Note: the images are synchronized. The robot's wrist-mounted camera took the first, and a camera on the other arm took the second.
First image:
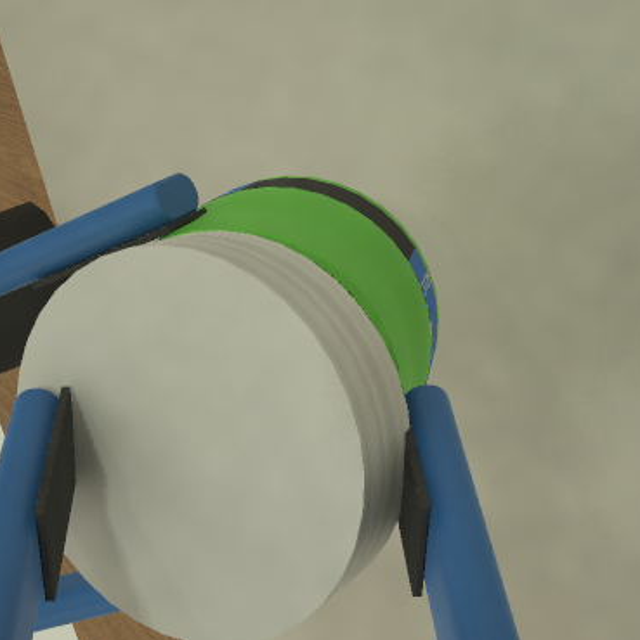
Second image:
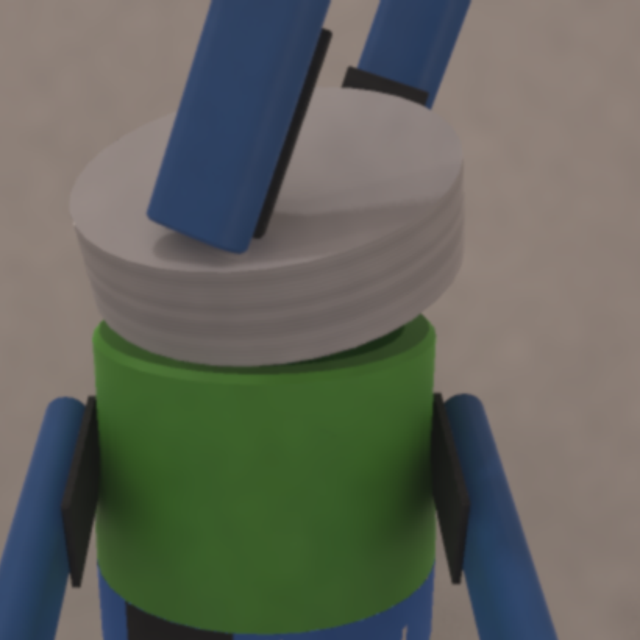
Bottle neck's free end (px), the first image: [230, 399]
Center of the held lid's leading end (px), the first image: [233, 424]
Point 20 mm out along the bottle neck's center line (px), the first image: [195, 441]
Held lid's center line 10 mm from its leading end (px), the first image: [193, 444]
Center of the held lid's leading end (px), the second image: [276, 257]
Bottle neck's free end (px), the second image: [264, 322]
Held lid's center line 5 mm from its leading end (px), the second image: [271, 226]
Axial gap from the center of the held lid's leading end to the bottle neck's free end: 9.2 mm
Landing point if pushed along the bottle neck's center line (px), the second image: [276, 318]
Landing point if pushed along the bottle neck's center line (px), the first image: [247, 405]
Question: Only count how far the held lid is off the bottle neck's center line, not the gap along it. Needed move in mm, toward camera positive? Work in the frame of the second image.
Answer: 2.0 mm
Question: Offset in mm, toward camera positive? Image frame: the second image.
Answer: -2.0 mm
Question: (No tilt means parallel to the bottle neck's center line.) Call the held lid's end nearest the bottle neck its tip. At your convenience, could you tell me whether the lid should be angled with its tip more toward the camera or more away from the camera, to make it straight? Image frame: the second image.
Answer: Toward
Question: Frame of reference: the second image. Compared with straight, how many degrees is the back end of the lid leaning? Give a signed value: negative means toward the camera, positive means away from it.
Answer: -17°
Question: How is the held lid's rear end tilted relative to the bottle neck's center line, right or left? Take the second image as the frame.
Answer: Left
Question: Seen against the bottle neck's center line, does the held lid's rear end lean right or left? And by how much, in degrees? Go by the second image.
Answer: Left, 7 degrees
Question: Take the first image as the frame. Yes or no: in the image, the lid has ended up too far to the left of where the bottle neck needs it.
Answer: No
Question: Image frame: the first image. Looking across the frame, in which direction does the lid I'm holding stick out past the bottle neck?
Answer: To the right.
